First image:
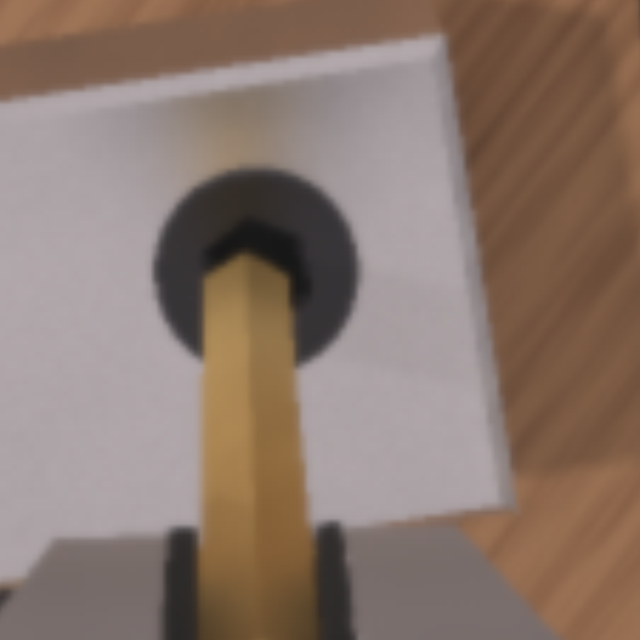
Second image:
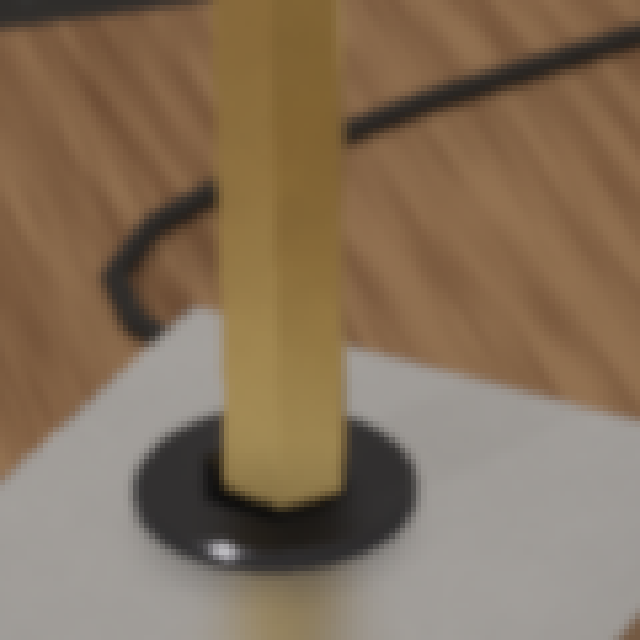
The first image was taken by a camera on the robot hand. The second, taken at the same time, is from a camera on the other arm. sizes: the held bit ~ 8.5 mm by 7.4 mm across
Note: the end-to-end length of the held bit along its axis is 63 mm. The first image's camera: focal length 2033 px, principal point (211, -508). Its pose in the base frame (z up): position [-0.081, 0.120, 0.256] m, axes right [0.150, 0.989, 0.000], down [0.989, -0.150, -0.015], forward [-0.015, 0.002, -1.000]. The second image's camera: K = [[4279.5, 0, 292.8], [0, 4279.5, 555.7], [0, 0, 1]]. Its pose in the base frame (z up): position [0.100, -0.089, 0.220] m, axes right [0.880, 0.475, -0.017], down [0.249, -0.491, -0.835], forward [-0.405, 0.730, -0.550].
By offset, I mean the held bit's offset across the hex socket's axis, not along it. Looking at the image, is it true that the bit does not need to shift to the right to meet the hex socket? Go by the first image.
No

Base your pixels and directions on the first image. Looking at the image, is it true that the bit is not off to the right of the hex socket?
Yes

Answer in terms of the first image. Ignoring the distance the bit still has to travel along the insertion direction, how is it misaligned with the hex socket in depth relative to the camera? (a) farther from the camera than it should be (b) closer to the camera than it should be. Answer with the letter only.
a

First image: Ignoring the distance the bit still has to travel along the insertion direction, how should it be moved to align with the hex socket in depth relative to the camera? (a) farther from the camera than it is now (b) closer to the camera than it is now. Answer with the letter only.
b

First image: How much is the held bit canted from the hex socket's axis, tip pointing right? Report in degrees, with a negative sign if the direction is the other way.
+0.2

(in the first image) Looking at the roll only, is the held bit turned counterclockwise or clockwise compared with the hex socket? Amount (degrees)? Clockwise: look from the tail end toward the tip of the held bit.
6.5 degrees clockwise

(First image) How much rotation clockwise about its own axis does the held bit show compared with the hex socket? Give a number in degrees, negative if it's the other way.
+6.5

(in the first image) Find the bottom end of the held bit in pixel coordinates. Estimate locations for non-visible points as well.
(246, 298)

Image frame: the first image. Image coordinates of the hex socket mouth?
(256, 275)

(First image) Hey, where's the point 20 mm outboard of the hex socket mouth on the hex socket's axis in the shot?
(262, 368)

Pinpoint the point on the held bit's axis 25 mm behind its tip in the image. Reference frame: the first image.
(251, 424)

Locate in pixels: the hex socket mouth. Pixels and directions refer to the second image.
(274, 475)

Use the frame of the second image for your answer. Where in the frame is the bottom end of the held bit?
(286, 476)

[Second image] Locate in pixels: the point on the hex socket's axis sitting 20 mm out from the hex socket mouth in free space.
(268, 202)

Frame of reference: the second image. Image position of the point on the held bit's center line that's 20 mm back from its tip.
(281, 201)

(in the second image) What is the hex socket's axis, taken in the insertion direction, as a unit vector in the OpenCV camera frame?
[0.02, 0.84, 0.55]

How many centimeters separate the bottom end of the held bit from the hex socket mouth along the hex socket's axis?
0.10 cm

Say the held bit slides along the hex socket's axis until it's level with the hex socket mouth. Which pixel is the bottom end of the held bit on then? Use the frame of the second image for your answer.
(286, 490)

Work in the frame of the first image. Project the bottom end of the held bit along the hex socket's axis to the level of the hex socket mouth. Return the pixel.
(246, 294)
